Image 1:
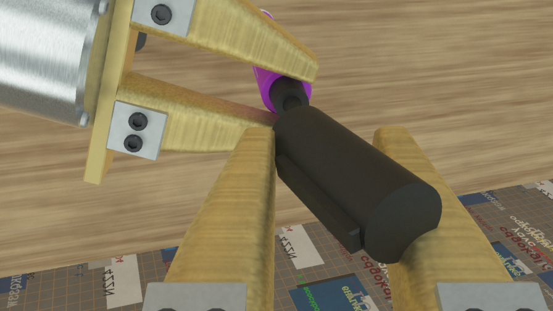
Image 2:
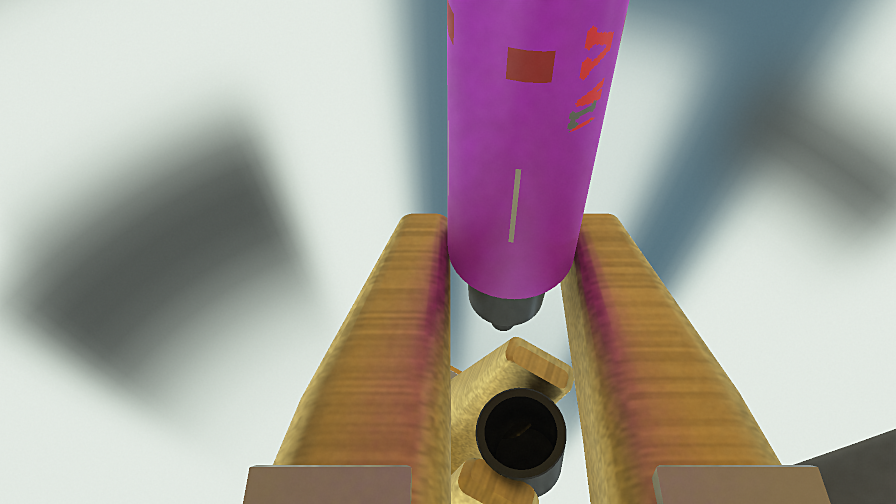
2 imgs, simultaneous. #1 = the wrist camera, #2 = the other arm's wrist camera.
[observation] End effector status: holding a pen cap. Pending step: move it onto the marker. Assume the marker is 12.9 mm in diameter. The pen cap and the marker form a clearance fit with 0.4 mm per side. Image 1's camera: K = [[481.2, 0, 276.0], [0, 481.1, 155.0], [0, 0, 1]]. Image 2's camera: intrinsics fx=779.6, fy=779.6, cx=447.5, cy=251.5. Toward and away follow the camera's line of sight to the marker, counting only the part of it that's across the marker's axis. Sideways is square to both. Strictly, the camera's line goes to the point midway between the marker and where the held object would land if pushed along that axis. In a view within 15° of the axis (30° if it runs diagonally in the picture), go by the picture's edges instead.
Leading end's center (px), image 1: (299, 136)
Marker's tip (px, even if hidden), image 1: (296, 114)
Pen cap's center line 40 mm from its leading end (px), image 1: (393, 215)
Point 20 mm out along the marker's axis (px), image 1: (308, 141)
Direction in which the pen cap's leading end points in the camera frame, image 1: [-0.41, -0.40, 0.82]
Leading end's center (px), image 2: (520, 432)
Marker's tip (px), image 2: (502, 321)
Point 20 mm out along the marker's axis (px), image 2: (496, 378)
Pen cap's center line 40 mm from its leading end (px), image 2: (525, 459)
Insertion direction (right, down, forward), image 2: [0.00, -0.60, -0.80]
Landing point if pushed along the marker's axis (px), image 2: (534, 354)
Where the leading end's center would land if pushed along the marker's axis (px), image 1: (282, 95)
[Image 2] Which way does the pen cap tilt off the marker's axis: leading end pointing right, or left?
Left
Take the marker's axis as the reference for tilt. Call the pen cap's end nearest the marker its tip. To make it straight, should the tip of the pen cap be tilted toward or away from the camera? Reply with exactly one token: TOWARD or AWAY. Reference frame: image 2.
AWAY
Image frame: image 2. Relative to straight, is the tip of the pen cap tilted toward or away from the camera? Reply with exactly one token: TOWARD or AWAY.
TOWARD
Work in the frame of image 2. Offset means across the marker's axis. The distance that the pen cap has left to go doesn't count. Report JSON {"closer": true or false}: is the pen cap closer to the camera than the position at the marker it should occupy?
{"closer": true}
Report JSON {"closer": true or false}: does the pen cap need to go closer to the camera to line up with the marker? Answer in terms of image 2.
{"closer": false}
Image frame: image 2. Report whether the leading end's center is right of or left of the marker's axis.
Right
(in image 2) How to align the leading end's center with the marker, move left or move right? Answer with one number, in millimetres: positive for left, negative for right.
5.8
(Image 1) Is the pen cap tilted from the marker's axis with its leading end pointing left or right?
Left
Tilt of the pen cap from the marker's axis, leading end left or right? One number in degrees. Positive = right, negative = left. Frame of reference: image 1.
-16
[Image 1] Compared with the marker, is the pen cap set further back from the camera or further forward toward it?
Further forward
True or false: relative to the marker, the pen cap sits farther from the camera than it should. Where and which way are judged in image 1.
False
